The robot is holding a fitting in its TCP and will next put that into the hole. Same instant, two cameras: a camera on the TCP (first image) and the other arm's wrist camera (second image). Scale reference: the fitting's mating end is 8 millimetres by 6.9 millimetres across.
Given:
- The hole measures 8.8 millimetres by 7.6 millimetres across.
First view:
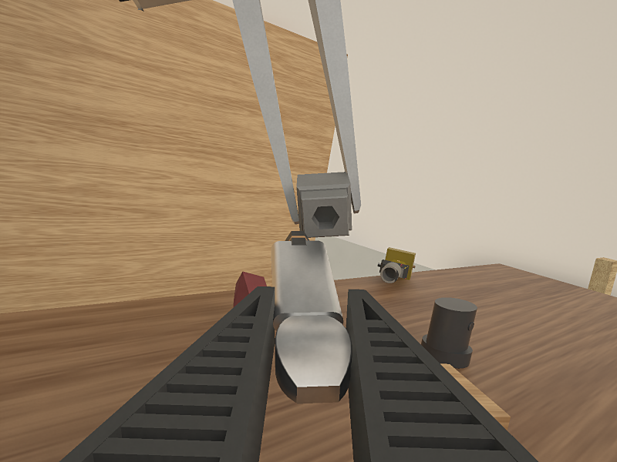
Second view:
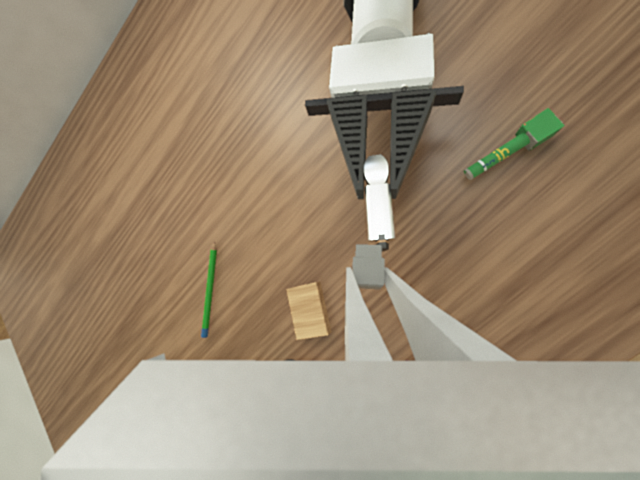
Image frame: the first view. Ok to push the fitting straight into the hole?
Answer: No. Swing the fitting's tail end 4 deg left and 3 deg toward the camera, pivoting on its tip. Turn it 5 deg counterclockwise, as seen from its tail end. Shift the fitting 0.0090 m right and 0.0073 m toward the camera. Then guide it straight in.
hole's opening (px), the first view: (325, 217)
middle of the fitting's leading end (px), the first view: (297, 240)
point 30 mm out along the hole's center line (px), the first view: (329, 258)
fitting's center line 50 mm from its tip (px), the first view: (310, 336)
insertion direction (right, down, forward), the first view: [0.00, -0.37, 0.93]
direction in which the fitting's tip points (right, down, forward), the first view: [-0.08, -0.42, 0.90]
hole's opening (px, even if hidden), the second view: (368, 247)
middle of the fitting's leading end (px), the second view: (382, 249)
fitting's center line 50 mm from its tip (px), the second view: (376, 180)
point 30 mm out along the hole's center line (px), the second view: (368, 201)
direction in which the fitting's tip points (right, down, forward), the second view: [0.00, 0.94, -0.33]
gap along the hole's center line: 0.0005 m
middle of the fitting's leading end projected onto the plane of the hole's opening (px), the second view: (382, 250)
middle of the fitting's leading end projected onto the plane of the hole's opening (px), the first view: (297, 239)
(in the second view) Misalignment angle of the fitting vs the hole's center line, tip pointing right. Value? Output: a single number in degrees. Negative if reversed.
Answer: 5
